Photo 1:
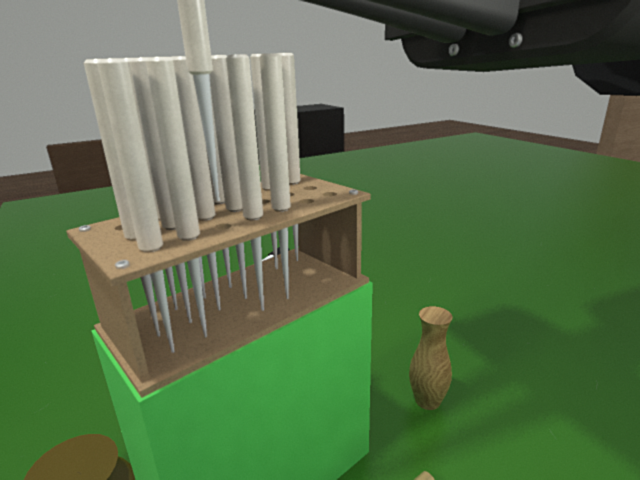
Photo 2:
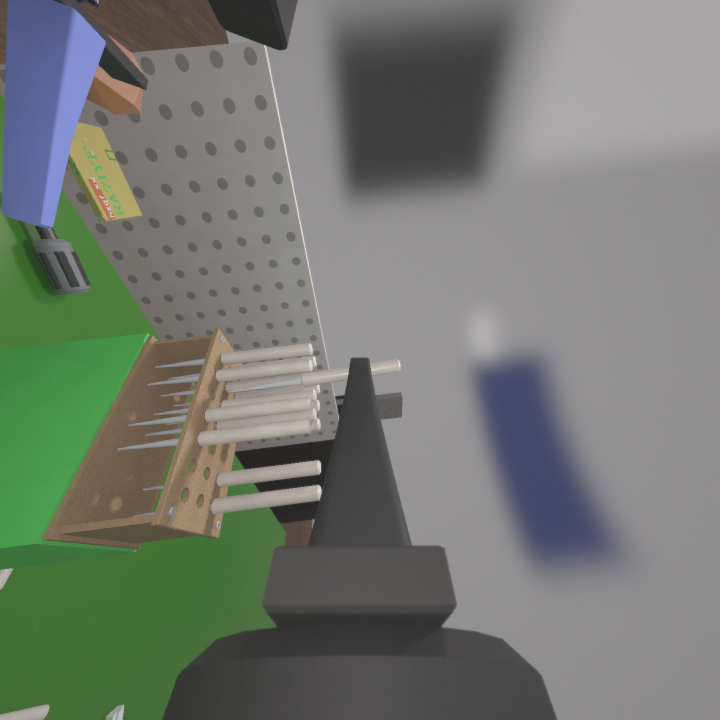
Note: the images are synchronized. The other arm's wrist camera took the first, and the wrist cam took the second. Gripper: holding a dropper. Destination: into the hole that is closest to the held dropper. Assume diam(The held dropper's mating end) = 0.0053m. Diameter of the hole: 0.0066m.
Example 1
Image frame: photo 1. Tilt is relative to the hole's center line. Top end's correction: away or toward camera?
away
